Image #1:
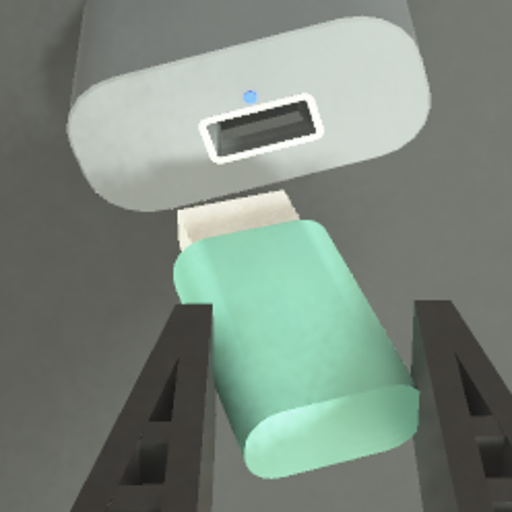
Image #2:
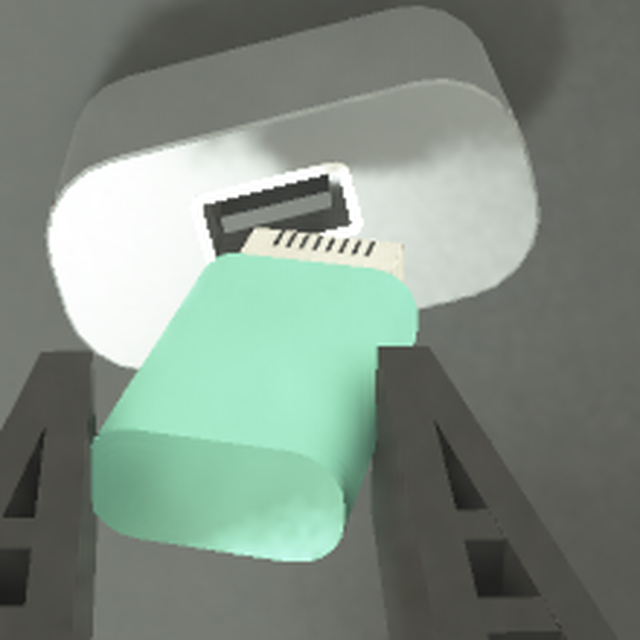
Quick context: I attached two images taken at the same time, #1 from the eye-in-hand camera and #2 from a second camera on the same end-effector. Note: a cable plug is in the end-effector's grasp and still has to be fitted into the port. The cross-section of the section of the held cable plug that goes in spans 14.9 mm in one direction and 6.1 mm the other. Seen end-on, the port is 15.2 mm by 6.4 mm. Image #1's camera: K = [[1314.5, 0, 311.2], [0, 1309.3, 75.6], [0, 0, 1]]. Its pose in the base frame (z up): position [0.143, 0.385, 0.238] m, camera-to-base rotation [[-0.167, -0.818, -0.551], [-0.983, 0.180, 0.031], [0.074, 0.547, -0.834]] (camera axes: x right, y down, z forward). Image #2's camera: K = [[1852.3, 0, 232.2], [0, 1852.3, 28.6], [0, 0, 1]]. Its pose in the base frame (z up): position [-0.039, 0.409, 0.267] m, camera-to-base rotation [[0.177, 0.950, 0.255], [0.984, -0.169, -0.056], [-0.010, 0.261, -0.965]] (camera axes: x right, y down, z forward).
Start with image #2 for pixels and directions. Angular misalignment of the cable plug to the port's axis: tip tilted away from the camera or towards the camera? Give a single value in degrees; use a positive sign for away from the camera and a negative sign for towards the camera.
-2
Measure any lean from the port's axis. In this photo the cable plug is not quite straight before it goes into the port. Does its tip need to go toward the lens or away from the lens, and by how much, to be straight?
Away from the lens, 2°
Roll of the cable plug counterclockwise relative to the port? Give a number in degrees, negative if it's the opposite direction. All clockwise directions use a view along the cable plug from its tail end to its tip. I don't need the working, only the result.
-15
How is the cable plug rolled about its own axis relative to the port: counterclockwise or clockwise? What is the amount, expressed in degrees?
Clockwise, 15 degrees
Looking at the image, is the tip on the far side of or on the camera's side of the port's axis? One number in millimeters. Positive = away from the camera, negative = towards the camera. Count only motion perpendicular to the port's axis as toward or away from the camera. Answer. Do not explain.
-1
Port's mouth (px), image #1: [261, 128]
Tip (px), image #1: [231, 217]
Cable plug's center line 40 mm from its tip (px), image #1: [330, 419]
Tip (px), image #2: [328, 263]
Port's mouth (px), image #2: [276, 215]
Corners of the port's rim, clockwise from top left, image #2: [200, 205], [338, 170], [352, 225], [215, 258]
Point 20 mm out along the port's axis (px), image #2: [279, 289]
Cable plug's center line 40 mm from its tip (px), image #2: [218, 481]
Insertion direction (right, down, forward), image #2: [0.01, -0.26, 0.97]
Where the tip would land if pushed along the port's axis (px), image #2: [322, 198]
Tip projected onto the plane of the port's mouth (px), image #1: [228, 140]
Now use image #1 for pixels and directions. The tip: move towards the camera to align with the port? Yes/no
Yes
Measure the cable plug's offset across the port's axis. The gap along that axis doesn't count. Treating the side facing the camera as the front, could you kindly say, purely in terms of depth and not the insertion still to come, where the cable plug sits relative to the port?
Behind it
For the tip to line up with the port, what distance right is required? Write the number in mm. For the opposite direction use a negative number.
5
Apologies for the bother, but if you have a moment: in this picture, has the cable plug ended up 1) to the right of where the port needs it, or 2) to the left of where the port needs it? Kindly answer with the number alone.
2
